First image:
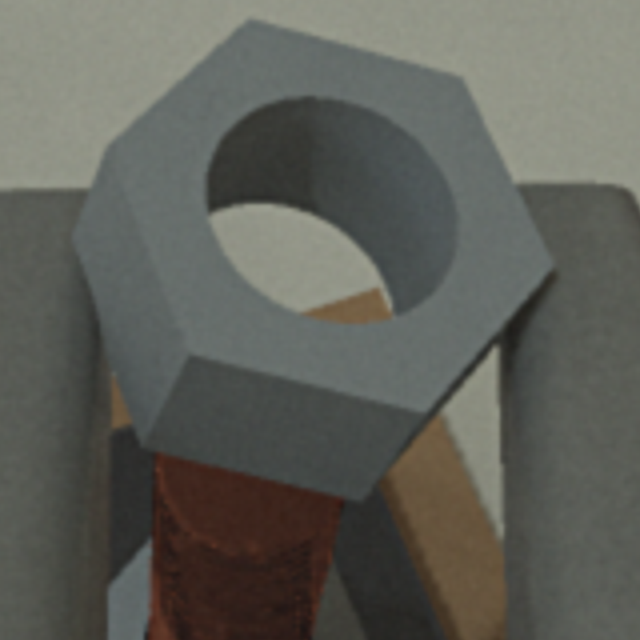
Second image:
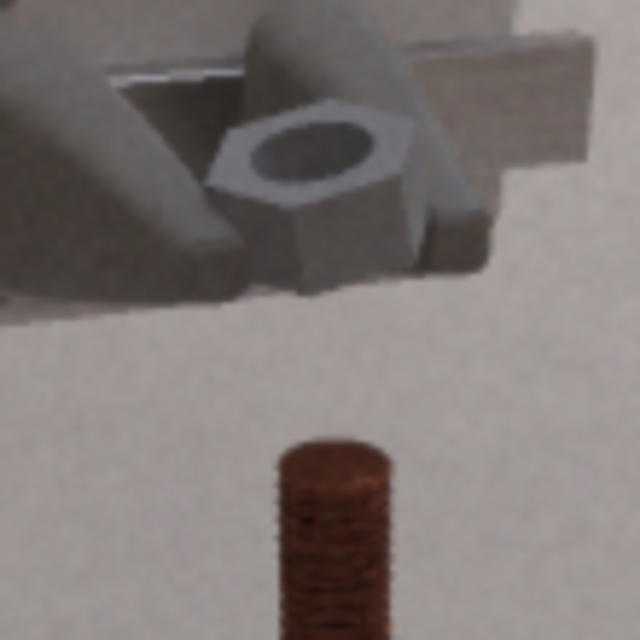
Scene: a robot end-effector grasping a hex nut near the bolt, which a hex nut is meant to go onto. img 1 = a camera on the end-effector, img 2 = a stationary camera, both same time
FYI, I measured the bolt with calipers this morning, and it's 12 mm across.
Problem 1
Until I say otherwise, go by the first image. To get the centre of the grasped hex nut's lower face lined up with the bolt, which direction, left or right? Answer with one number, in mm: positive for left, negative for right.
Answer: 0.2

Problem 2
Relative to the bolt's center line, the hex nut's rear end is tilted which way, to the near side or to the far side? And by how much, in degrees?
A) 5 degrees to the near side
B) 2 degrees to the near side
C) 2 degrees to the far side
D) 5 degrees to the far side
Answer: D

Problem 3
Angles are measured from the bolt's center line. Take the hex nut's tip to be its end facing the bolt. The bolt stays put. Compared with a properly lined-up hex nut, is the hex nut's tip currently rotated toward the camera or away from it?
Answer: The tip is rotated 5° toward the camera.

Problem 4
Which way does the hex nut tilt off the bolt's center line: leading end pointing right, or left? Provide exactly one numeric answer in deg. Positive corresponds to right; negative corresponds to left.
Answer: -11

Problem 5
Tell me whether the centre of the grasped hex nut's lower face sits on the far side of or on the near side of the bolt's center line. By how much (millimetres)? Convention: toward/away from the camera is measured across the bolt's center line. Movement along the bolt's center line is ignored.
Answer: near side, 1.1 mm

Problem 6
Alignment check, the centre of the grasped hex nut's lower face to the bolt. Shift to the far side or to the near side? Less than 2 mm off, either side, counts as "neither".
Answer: neither
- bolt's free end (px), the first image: [252, 461]
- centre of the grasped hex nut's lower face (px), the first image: [277, 309]
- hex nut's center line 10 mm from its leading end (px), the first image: [332, 209]
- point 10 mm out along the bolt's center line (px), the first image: [261, 393]
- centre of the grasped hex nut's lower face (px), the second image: [328, 242]
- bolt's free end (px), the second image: [334, 460]
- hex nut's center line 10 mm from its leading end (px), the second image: [312, 153]
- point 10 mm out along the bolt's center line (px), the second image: [334, 369]
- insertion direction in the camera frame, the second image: [-0.01, 0.94, 0.35]
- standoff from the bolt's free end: 23.2 mm
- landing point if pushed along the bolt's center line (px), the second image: [328, 456]
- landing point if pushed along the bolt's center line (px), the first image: [254, 479]

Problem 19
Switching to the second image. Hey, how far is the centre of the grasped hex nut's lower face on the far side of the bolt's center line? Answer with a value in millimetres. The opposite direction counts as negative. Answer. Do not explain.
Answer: 1.0

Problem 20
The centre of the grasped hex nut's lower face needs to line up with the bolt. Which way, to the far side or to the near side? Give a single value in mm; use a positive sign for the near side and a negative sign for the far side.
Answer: 1.0
